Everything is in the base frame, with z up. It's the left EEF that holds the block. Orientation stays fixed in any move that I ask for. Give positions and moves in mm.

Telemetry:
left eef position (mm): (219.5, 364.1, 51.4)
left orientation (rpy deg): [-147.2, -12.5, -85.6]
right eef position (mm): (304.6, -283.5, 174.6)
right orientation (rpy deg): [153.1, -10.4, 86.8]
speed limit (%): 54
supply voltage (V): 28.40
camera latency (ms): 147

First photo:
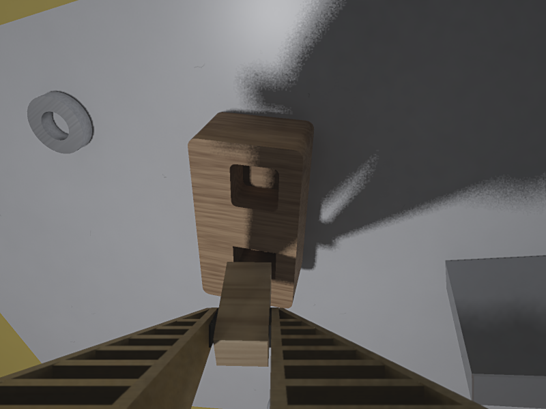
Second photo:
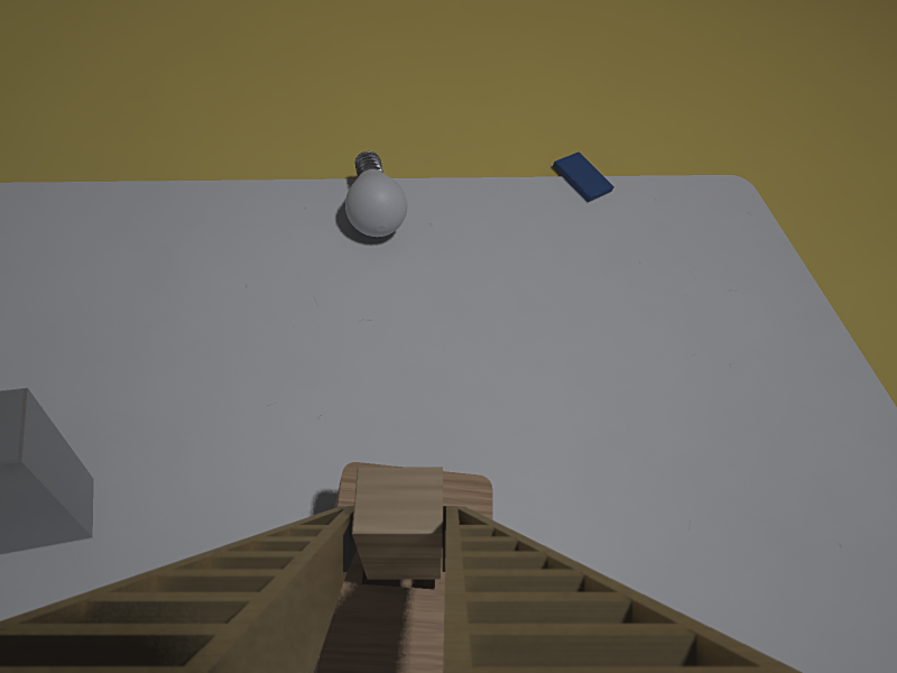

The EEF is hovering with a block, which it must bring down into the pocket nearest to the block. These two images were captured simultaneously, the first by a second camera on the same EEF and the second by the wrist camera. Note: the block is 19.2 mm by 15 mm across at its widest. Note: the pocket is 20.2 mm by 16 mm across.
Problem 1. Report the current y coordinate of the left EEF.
364.1 mm
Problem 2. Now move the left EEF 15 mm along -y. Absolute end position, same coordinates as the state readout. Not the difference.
(219.5, 349.1, 51.4)
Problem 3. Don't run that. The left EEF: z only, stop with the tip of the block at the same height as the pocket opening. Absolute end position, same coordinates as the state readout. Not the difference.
(219.5, 364.1, 43.5)
